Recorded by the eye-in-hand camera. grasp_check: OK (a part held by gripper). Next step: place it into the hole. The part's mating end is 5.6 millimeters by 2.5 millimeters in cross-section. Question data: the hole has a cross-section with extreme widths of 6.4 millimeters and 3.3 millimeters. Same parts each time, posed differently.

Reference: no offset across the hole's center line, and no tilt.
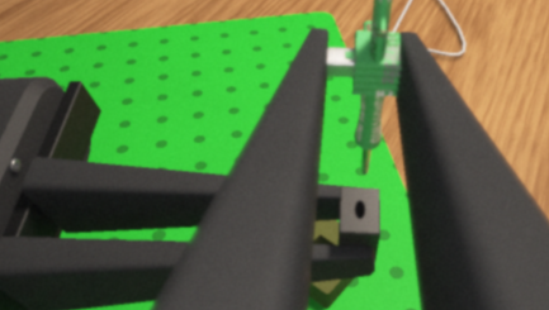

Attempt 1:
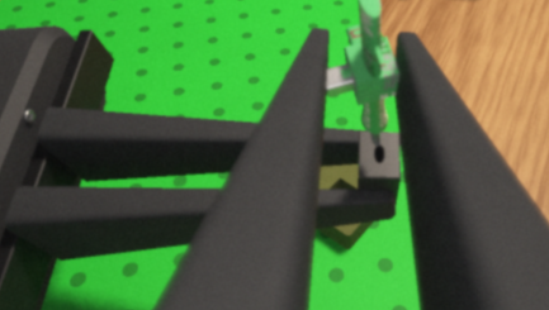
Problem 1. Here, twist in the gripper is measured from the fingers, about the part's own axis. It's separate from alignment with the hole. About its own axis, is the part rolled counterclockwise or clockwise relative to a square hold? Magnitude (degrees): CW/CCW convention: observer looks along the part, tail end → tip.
17° counterclockwise

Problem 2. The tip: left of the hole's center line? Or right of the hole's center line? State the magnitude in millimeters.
2 mm left

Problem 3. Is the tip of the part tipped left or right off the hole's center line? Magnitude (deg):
2° right

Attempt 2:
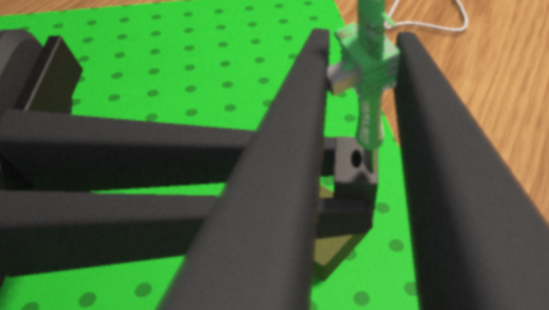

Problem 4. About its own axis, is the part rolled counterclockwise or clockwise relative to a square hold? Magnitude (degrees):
31° counterclockwise

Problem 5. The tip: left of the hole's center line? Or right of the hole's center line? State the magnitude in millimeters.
4 mm right

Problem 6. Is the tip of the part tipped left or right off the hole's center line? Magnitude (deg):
3° right

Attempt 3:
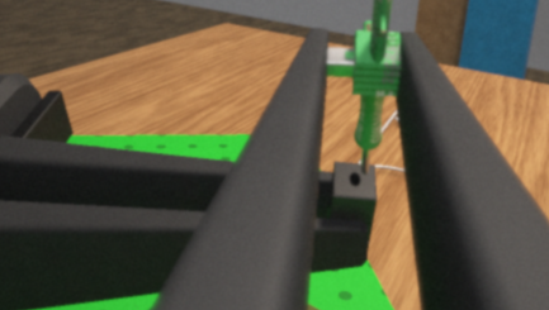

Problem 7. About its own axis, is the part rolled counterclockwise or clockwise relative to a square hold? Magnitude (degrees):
0°

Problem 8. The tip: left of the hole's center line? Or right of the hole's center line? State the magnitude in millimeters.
2 mm right

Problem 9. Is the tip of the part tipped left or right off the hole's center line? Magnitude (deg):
2° right

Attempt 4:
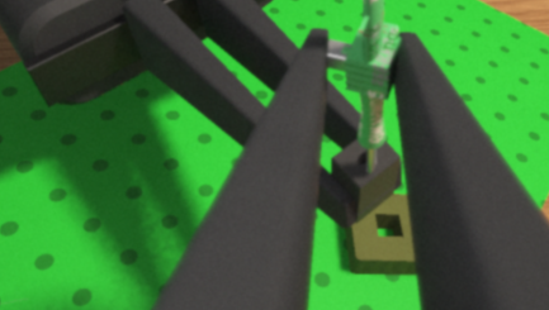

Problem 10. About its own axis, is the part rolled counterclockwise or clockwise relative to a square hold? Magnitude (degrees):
17° clockwise

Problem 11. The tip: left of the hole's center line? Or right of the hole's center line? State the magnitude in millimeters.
2 mm right

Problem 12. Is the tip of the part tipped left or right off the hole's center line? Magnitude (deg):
3° right

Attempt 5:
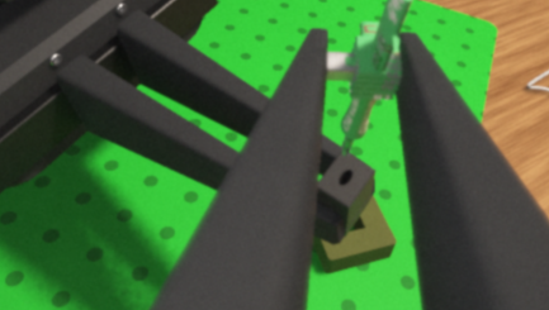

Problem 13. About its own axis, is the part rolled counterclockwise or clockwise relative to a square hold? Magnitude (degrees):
4° counterclockwise

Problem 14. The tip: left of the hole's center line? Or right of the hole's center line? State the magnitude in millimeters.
1 mm left

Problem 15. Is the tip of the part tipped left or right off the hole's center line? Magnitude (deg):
6° left

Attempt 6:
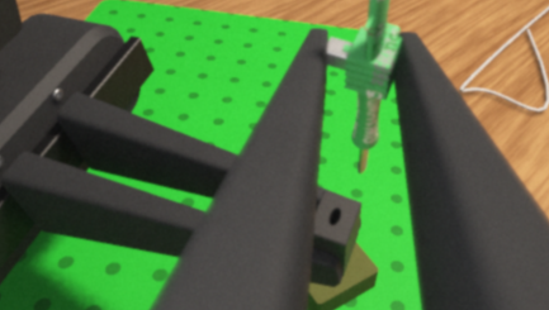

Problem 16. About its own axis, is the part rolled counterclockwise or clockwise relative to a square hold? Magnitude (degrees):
18° clockwise

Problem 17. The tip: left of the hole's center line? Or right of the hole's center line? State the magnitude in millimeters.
7 mm right

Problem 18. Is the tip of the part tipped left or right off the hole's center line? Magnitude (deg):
0°

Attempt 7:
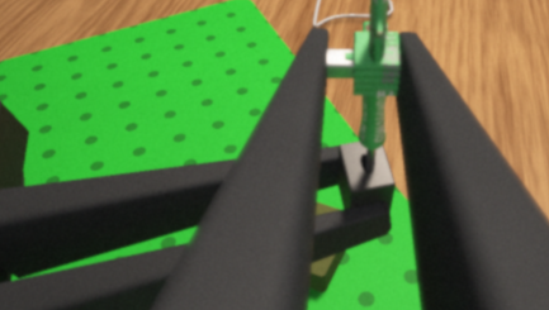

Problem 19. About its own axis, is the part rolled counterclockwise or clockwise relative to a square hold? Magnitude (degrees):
0°

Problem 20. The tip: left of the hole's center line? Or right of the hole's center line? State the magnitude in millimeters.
1 mm right

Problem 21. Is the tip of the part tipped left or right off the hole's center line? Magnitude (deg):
2° right
